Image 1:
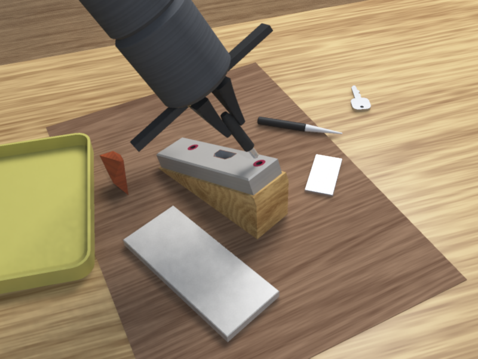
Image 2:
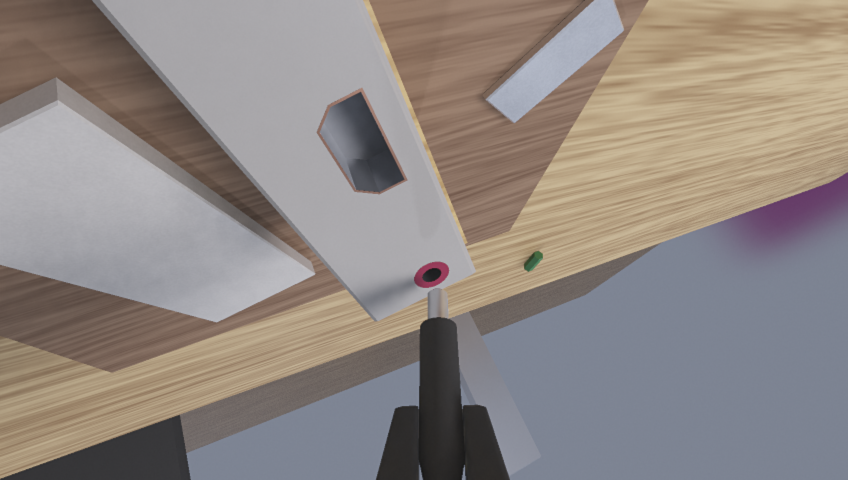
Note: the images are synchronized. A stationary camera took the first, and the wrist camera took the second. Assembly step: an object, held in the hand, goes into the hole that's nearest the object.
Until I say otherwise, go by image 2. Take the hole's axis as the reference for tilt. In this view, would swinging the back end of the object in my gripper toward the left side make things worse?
Yes
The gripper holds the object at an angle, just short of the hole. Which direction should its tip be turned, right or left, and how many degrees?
Left, 18 degrees
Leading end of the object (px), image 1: [256, 156]
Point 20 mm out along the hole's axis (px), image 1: [252, 141]
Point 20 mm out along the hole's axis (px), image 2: [457, 331]
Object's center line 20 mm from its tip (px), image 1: [243, 139]
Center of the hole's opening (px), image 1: [259, 163]
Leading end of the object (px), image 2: [437, 292]
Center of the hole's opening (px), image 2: [431, 275]
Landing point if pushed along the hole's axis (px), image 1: [258, 163]
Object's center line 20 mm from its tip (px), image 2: [439, 360]
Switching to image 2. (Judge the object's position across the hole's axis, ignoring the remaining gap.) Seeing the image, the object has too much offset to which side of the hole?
The left
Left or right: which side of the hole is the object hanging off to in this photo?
left
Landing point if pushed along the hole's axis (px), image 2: [429, 275]
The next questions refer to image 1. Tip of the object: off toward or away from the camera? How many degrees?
Away, 8°
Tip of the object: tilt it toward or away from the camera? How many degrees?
Toward, 8°
